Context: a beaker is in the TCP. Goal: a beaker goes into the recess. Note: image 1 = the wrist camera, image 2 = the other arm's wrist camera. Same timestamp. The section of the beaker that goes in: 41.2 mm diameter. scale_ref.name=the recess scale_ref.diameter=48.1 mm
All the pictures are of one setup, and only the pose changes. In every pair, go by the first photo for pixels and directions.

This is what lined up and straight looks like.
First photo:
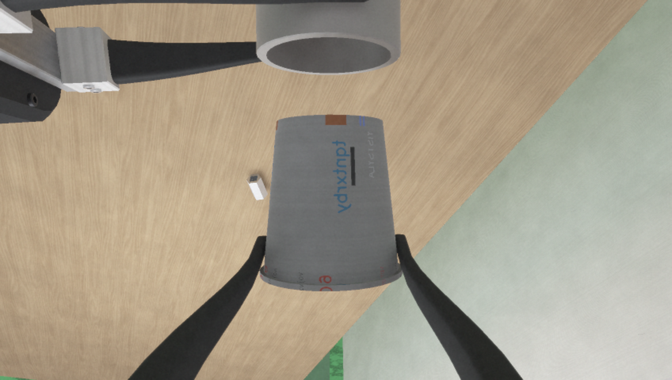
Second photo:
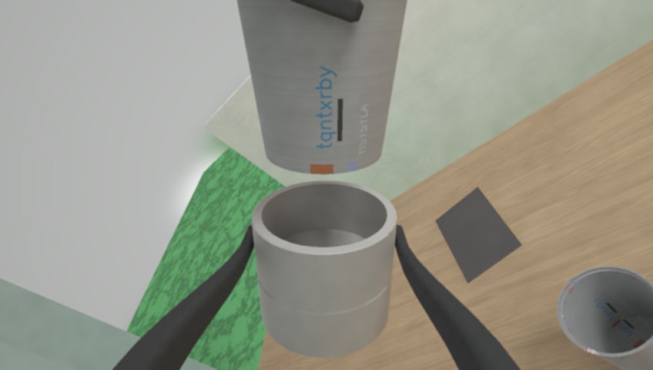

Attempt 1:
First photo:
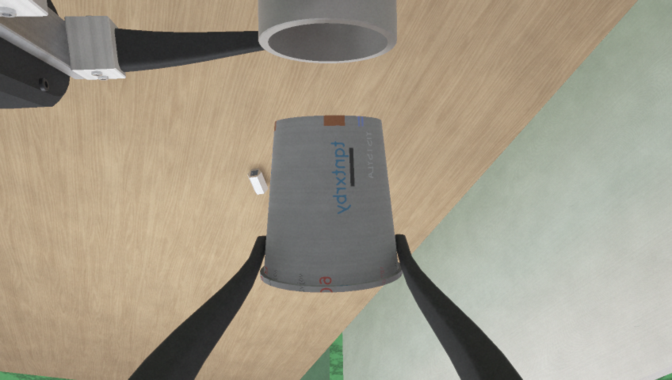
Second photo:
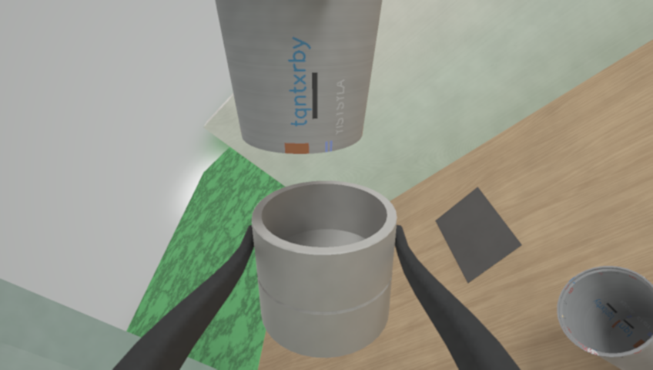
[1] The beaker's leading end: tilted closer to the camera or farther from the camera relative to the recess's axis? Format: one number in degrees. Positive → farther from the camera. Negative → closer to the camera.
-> -1
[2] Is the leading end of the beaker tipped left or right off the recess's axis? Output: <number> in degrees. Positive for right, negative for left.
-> -1
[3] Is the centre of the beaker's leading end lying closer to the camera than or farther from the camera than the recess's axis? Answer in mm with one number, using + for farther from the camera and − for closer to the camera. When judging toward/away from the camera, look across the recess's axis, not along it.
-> -7
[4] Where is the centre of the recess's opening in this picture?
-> (328, 45)
